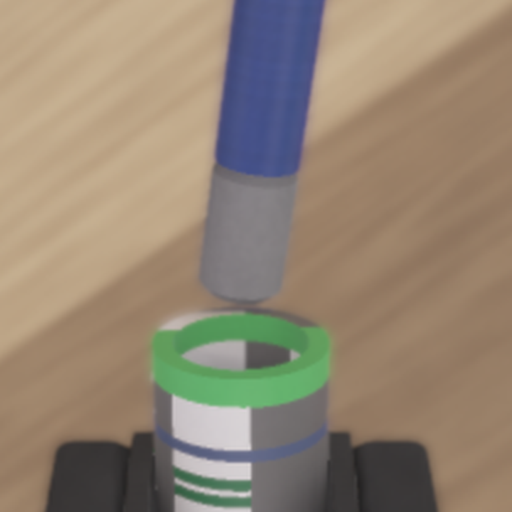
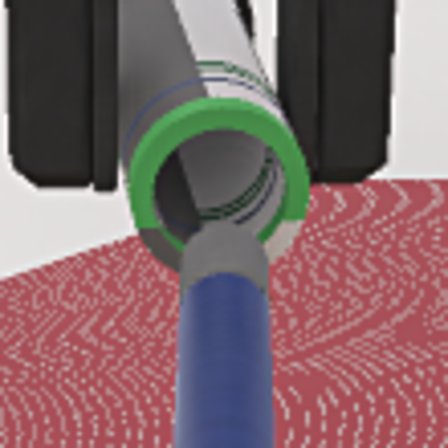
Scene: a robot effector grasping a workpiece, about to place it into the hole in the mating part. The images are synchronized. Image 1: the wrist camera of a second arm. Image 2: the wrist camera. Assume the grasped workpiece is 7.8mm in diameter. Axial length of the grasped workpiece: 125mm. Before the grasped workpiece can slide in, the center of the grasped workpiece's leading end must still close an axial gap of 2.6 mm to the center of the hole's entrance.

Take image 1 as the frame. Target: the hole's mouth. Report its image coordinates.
[240, 341]
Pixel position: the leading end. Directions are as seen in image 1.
[238, 292]
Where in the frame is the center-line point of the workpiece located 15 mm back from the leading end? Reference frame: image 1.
[260, 133]
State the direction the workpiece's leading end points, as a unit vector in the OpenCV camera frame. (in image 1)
[-0.13, 0.88, 0.45]
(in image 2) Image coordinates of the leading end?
[224, 261]
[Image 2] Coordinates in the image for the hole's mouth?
[220, 195]
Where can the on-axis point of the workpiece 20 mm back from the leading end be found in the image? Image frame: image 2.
[224, 352]
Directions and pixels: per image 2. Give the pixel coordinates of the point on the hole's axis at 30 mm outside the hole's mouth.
[270, 334]
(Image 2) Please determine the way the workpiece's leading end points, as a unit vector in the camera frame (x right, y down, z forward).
[0.02, -0.56, 0.83]
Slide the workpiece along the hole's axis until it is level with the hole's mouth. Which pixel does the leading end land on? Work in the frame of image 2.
[220, 250]
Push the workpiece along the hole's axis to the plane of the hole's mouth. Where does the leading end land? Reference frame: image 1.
[238, 318]
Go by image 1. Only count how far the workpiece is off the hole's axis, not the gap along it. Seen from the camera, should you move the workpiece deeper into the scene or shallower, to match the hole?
Shallower
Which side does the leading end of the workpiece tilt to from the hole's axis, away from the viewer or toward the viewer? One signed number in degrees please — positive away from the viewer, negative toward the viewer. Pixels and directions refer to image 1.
0.7
